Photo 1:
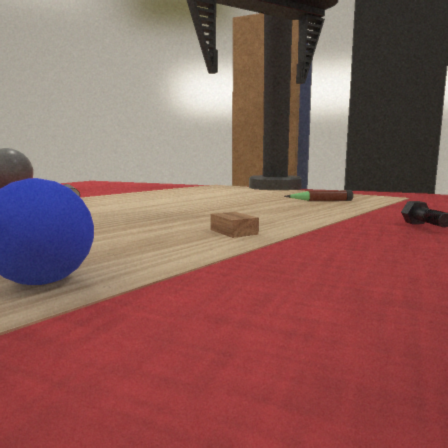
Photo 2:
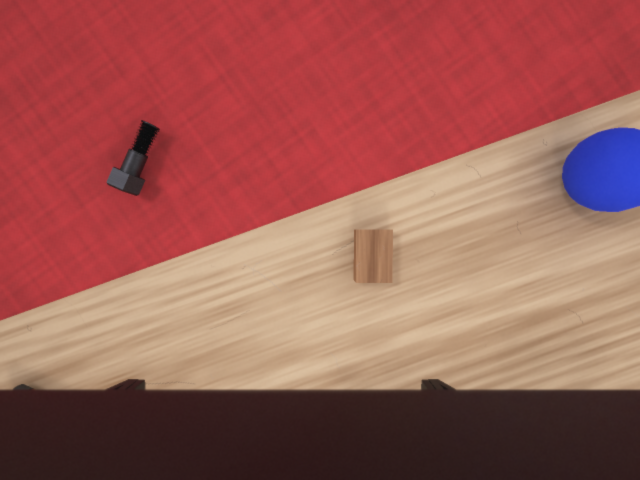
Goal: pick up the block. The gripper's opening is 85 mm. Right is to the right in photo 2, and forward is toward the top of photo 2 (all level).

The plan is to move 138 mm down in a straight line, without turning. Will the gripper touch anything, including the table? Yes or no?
Yes
